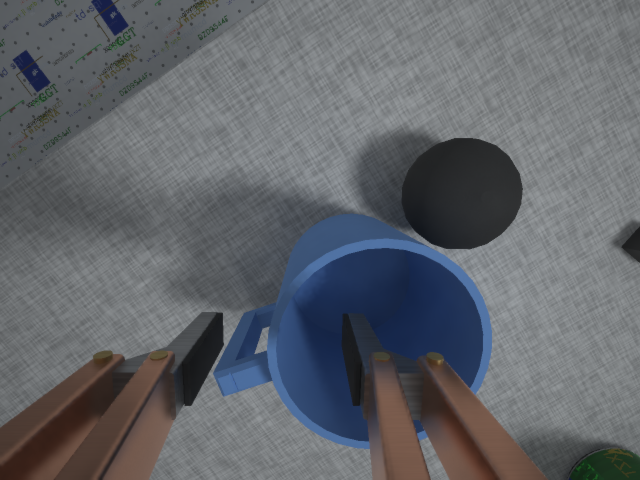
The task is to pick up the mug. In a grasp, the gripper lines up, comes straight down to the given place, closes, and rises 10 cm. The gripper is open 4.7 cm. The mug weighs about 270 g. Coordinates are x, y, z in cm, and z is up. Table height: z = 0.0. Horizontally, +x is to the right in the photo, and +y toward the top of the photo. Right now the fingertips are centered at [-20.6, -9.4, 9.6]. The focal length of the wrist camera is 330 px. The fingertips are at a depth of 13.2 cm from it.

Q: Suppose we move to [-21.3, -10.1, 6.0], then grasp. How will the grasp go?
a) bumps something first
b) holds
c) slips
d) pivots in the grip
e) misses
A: b

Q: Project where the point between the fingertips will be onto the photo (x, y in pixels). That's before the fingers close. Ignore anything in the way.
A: [277, 311]

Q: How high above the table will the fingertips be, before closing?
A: 6.0 cm

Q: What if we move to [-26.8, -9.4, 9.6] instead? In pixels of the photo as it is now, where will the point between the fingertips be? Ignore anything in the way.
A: [125, 331]

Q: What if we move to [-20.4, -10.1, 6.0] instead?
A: [293, 311]

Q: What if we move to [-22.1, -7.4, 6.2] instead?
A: [258, 261]

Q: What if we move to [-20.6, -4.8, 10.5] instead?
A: [278, 216]

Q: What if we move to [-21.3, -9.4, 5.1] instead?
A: [278, 292]

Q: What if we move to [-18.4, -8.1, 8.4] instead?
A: [336, 287]

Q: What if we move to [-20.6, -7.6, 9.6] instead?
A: [282, 287]

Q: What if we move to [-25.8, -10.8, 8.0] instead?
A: [171, 345]
